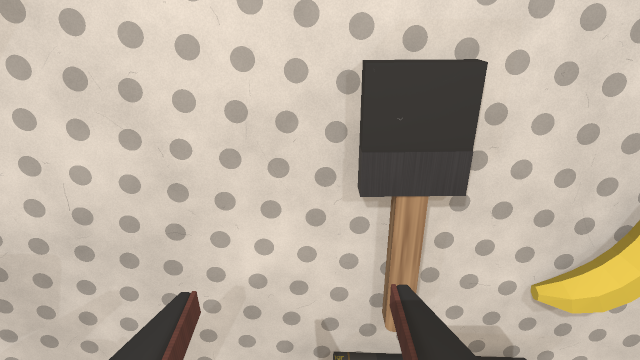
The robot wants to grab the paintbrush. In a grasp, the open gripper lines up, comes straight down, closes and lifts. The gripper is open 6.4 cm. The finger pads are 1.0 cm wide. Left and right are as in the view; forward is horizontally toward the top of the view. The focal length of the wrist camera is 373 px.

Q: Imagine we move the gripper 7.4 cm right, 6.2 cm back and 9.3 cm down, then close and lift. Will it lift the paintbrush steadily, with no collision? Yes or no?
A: Yes

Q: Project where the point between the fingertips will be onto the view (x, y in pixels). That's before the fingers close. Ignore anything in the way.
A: (421, 270)

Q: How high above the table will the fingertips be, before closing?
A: 0.5 cm
